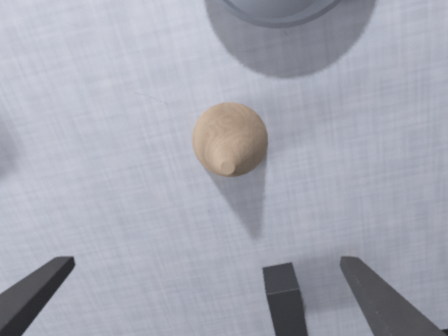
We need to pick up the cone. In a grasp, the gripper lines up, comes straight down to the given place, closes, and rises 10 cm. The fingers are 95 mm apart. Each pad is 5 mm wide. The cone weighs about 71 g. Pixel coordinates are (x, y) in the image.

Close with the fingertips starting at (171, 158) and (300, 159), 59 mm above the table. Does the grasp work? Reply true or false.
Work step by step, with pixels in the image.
Way in: clear.
The fingers overlap it by 21 mm from their tips.
Width at the pads: 25 mm
Once gripped, the pads press on it about 20° from head-on.
Weight: about 71 g
Center of mass: (229, 147), 0 mm horizontally from the middle of where it's gripped
The pads can hold that.
Answer: true
